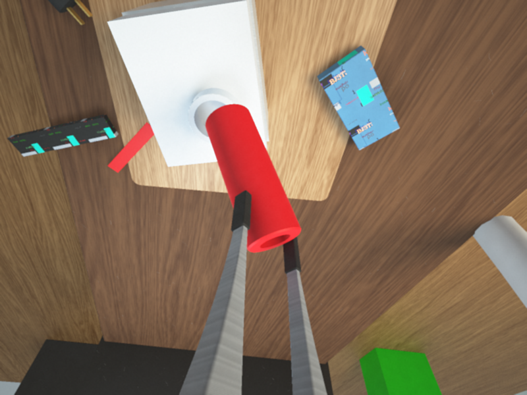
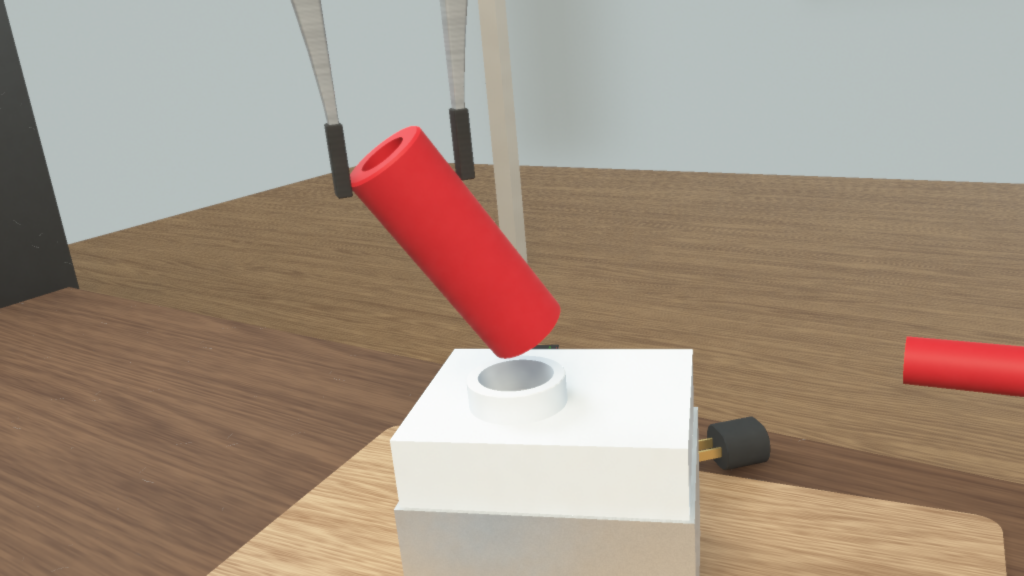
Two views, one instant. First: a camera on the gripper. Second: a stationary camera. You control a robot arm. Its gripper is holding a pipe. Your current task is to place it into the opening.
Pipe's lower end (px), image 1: (228, 121)
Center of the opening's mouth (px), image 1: (214, 120)
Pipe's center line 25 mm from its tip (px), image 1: (239, 148)
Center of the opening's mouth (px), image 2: (515, 374)
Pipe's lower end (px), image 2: (526, 328)
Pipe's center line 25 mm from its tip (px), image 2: (491, 286)
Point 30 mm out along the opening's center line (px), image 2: (509, 313)
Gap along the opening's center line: 29.6 mm
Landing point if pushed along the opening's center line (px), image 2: (531, 391)
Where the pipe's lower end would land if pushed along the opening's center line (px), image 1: (232, 106)
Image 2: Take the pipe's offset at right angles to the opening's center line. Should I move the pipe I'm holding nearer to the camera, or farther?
I should move it farther.
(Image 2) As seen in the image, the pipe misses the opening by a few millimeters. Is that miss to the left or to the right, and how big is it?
To the right, 6.4 mm
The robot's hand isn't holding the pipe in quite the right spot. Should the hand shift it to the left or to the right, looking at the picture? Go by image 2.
It should shift it to the left.
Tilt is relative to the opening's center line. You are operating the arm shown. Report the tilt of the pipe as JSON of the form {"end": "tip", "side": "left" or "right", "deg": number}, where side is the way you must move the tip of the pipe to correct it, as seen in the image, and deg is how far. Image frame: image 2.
{"end": "tip", "side": "left", "deg": 30}
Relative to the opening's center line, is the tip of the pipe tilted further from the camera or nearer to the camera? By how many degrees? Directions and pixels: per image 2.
12 degrees further
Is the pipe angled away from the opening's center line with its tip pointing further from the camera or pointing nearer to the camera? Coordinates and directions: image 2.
Further
